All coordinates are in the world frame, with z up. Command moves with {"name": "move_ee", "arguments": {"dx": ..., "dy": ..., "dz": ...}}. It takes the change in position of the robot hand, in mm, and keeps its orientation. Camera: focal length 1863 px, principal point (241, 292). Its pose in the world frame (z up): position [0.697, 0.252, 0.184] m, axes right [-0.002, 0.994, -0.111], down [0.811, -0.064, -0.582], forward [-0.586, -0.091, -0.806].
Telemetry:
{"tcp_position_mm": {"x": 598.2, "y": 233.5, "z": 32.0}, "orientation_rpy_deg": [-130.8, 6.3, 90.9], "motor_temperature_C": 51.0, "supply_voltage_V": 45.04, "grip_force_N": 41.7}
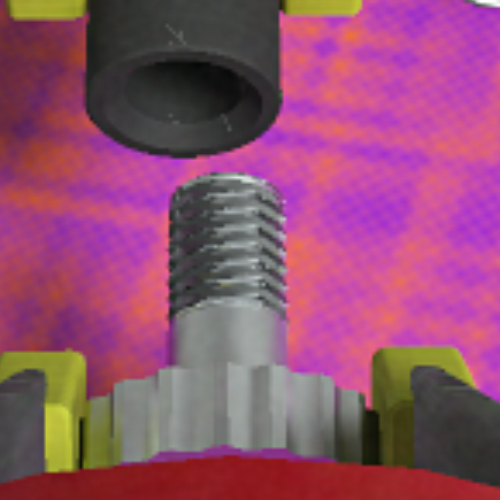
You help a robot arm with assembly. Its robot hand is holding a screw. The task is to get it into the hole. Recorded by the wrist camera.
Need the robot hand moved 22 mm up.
{"name": "move_ee", "arguments": {"dx": 0.0, "dy": 0.0, "dz": 22.0}}
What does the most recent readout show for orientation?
[-130.8, 6.3, 90.9]
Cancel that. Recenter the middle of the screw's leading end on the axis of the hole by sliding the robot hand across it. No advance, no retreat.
{"name": "move_ee", "arguments": {"dx": 0.0, "dy": -4.4, "dz": 0.3}}
